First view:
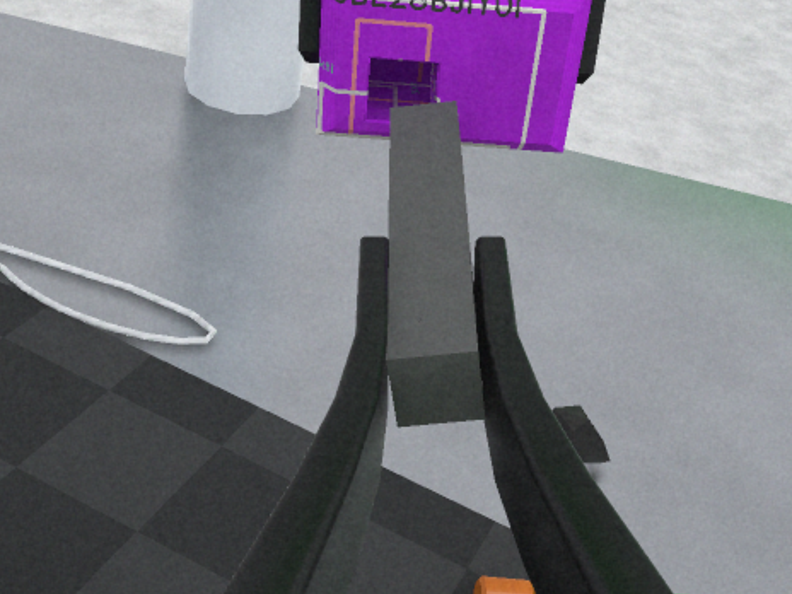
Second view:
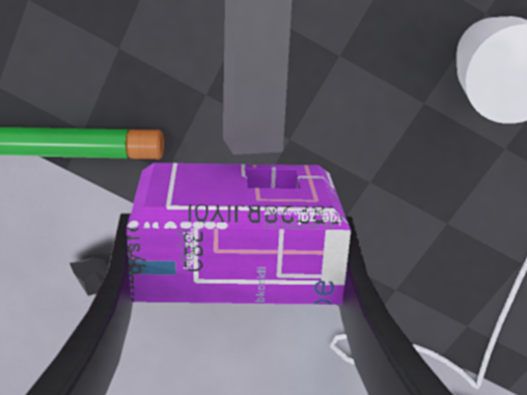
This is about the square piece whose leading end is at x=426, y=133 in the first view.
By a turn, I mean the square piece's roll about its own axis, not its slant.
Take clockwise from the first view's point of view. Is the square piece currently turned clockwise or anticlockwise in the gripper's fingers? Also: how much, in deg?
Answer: anticlockwise, 7°
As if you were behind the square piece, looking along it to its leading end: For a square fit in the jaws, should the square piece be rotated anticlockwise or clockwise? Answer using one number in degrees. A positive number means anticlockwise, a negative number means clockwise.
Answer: -7
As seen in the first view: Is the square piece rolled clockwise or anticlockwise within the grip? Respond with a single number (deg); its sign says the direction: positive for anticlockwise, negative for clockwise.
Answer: 7
